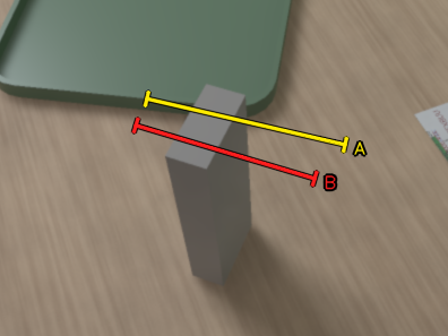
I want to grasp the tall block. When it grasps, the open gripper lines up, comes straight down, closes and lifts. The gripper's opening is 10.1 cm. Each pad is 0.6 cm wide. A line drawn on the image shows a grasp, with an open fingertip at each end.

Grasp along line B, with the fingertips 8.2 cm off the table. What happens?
It's held firmly, and lifts cleanly.
